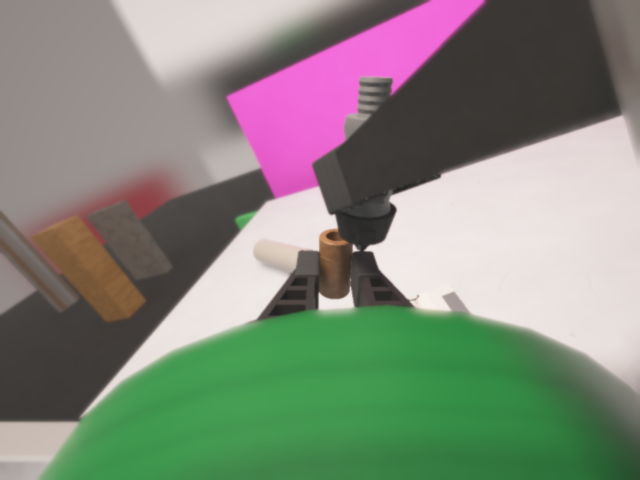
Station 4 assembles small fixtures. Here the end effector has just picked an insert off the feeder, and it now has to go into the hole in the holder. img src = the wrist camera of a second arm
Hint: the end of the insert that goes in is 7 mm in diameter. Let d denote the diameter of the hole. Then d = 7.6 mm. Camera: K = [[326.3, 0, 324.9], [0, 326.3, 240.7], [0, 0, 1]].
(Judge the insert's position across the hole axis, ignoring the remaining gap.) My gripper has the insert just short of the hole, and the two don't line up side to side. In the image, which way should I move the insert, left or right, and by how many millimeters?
Left, 9 mm
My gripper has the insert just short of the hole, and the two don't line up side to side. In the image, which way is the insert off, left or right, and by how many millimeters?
Right, 9 mm
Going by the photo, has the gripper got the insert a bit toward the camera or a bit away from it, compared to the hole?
A bit toward the camera, 8 mm.
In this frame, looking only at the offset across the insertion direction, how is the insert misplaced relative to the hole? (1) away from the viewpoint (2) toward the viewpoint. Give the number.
2
